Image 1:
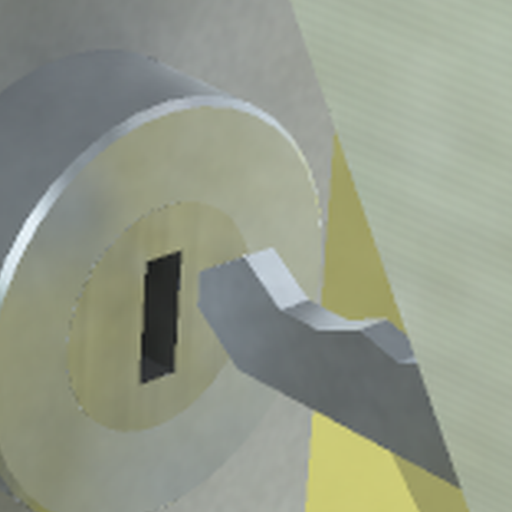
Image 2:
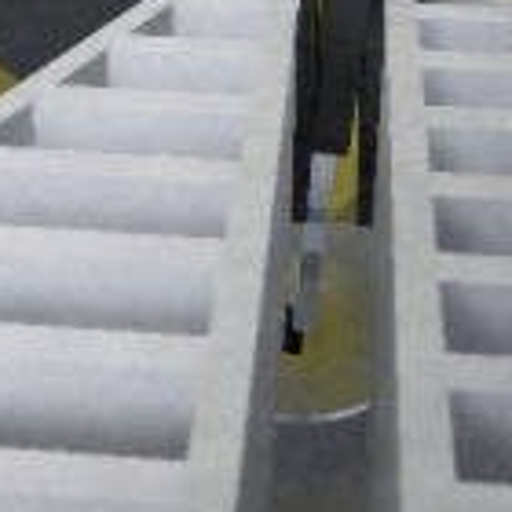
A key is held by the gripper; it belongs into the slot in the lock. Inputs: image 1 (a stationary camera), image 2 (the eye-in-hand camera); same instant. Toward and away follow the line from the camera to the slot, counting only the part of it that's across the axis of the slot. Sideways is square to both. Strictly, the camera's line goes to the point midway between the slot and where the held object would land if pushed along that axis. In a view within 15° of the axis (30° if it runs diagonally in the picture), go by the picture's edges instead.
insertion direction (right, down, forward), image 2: [-0.07, 0.88, 0.48]
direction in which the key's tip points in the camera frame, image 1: [-0.57, -0.33, 0.75]
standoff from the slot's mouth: 4.4 mm
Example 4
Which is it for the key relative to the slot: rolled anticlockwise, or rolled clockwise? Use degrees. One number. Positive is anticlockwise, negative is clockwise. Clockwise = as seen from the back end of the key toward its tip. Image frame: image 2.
0.5
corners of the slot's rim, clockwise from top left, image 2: x=282, y=303, x=305, y=306, x=301, y=355, x=277, y=352
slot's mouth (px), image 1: x=159, y=317
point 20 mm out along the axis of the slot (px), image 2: x=311, y=165
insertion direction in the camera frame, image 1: [-0.57, -0.33, 0.75]
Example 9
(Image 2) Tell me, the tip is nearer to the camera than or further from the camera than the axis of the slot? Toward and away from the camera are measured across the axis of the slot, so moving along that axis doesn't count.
nearer
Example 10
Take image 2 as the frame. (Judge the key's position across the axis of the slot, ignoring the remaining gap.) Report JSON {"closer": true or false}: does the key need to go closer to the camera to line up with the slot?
{"closer": false}
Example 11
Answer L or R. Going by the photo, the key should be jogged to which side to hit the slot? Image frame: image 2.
L
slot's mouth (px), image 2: x=291, y=329
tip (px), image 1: x=212, y=284
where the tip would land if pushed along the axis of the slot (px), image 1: x=150, y=252
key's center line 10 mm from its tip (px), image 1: x=359, y=360
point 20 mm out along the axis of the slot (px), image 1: x=453, y=474
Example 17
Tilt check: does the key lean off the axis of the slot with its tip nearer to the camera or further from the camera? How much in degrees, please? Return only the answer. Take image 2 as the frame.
0.0 deg
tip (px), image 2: x=302, y=323
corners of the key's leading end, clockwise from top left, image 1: x=199, y=271, x=227, y=261, x=225, y=296, x=197, y=306
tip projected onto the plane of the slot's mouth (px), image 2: x=298, y=358
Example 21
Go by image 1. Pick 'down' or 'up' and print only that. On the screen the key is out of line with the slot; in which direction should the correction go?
down
